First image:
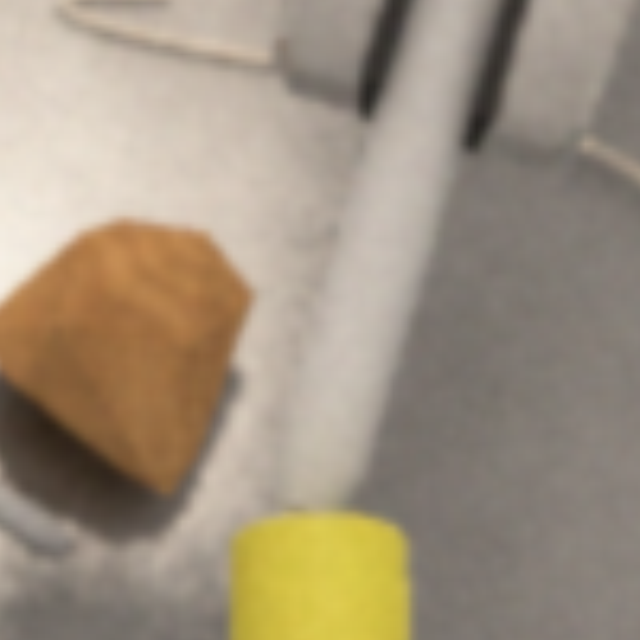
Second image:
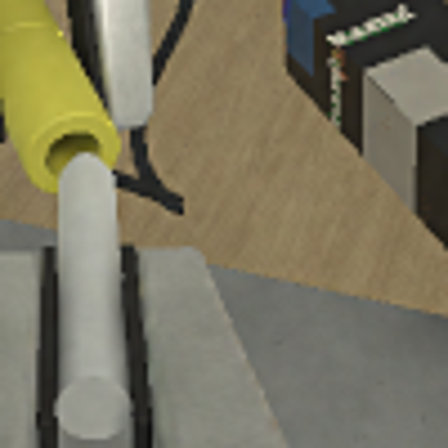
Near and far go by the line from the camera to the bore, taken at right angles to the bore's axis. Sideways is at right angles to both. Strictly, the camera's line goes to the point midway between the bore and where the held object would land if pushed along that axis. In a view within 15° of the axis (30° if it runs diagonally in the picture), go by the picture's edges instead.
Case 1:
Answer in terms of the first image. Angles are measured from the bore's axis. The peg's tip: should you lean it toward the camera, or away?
toward

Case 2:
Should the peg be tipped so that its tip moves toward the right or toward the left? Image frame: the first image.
Its tip should move toward the right.

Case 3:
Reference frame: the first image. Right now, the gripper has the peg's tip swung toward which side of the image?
Left

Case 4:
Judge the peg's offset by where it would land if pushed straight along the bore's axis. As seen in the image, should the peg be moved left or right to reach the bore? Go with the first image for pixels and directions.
Right
